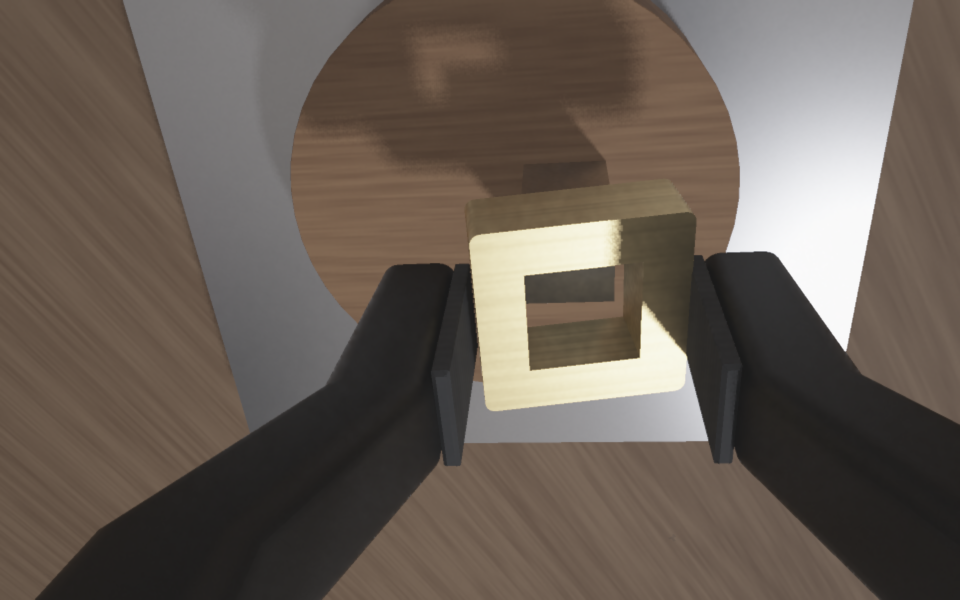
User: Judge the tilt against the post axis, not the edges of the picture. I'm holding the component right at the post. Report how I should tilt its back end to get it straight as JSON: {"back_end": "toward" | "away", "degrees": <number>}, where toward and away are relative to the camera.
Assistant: {"back_end": "toward", "degrees": 2}

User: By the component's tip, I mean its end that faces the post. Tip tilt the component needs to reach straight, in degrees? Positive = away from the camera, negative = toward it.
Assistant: +2°

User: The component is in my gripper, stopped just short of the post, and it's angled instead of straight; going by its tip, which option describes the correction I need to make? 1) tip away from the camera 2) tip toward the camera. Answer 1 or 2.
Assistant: 1

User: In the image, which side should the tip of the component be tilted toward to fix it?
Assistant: Right

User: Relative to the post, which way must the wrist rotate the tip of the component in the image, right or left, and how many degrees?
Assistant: Right, 9 degrees
